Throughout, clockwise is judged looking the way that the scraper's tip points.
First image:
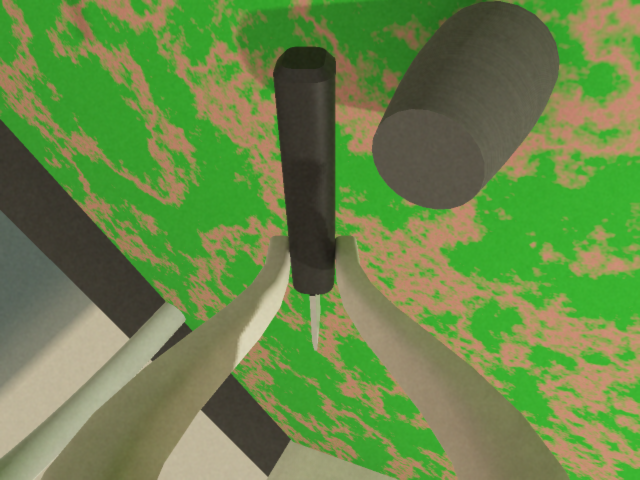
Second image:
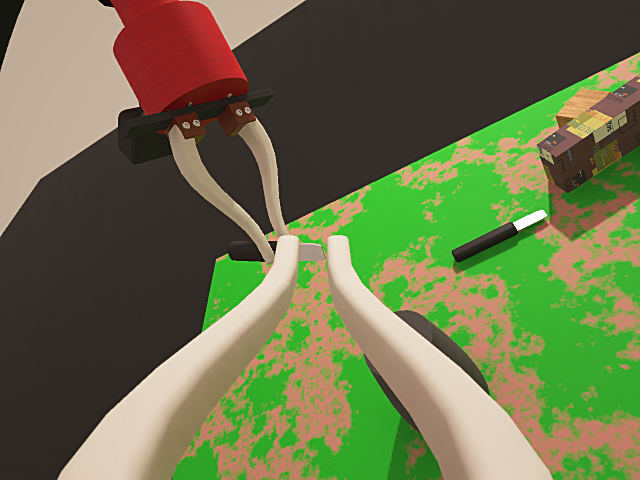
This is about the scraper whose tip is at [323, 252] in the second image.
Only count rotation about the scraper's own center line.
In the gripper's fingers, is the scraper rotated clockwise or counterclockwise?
Clockwise
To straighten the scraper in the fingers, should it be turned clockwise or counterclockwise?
Counterclockwise
